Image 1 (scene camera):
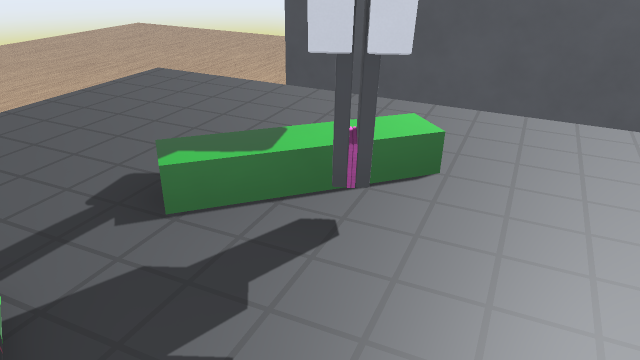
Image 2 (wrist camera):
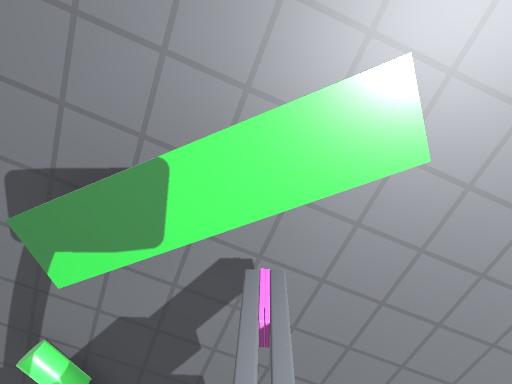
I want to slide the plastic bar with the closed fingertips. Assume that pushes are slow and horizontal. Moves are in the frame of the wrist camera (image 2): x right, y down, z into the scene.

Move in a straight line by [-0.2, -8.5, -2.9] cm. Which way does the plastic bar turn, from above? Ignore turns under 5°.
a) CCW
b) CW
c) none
a
